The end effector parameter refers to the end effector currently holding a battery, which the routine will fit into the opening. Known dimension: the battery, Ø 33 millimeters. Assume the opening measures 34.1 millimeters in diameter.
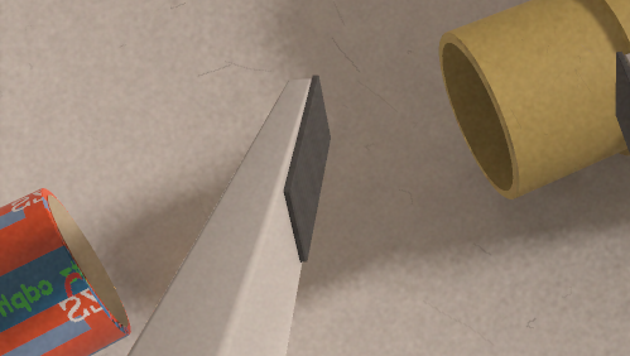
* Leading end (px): [89, 261]
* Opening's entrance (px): [476, 118]
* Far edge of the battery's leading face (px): [99, 258]
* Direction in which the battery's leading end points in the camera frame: [0.82, -0.47, 0.32]

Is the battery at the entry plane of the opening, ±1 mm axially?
No
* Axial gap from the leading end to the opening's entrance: 82 mm
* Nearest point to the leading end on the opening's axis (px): [87, 277]

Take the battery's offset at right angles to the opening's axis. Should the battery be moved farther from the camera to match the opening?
No

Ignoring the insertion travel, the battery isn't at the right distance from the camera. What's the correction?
Bring it closer to the camera.

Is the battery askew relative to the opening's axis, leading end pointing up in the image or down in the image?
Up

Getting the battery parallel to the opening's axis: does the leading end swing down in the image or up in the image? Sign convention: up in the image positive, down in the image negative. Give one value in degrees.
-5

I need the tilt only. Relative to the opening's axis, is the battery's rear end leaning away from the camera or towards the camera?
Towards

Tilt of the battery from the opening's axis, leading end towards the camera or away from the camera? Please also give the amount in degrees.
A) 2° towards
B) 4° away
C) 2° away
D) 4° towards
B
